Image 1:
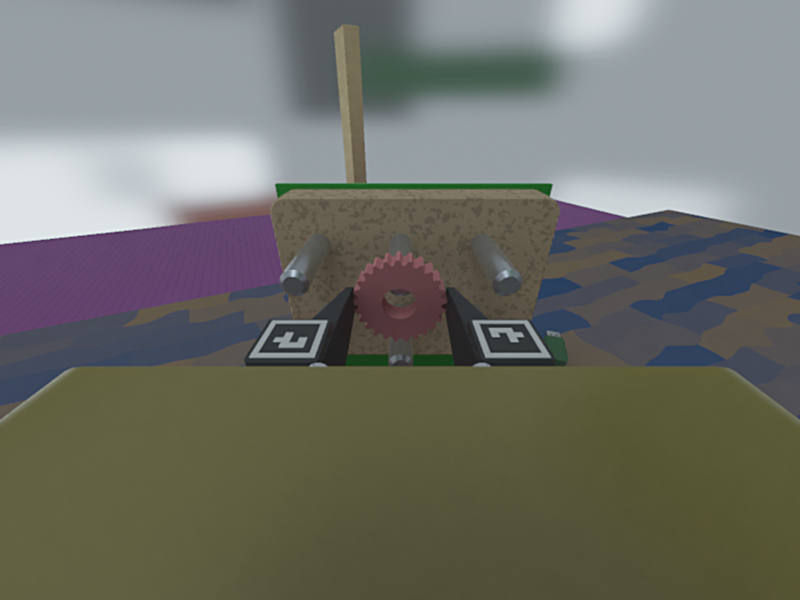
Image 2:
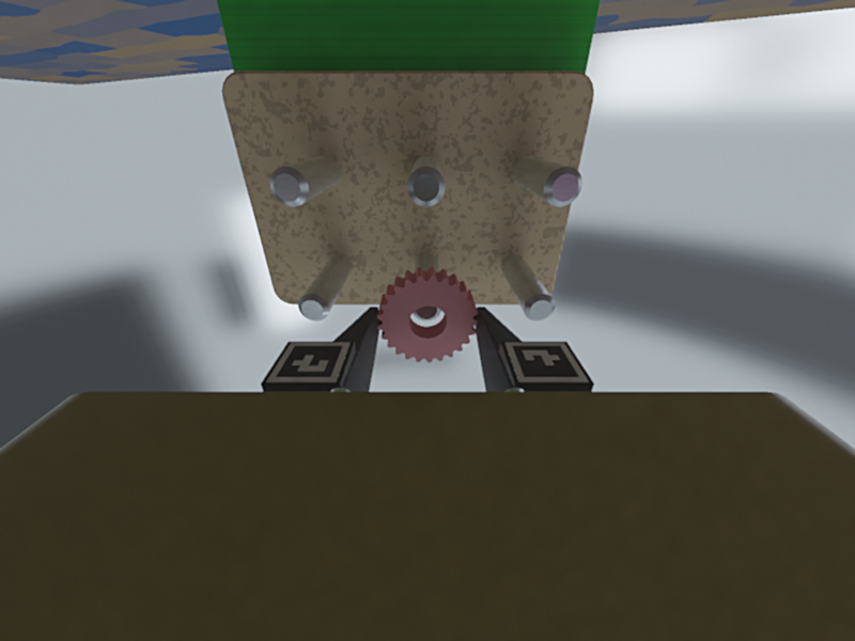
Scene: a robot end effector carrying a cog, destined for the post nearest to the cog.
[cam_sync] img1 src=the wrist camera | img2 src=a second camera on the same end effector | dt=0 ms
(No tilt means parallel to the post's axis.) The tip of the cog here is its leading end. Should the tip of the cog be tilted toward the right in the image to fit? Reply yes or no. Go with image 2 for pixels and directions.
yes
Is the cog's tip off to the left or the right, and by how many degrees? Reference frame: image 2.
The left, 3°
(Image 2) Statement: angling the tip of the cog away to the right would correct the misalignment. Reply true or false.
true
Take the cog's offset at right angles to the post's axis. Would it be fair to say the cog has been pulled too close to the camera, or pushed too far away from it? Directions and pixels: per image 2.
pulled
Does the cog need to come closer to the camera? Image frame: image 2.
No.
